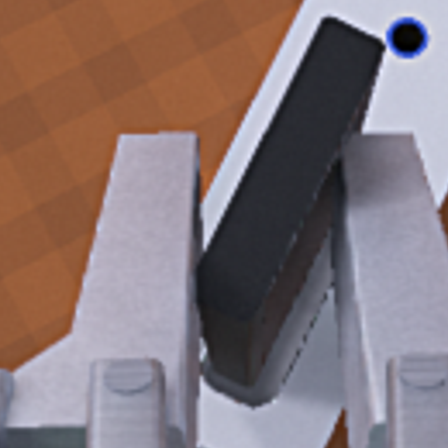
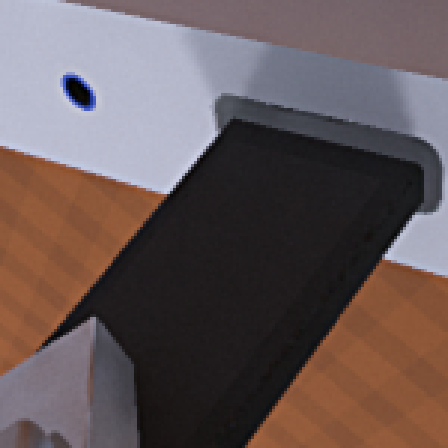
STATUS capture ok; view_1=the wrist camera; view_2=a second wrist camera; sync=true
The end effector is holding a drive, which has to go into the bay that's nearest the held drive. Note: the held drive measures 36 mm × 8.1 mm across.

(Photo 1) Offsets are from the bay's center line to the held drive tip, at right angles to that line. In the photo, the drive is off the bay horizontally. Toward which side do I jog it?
The right side
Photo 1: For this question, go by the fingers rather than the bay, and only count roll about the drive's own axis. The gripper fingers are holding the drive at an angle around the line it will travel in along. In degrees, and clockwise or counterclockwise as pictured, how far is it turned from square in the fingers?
27 degrees, clockwise
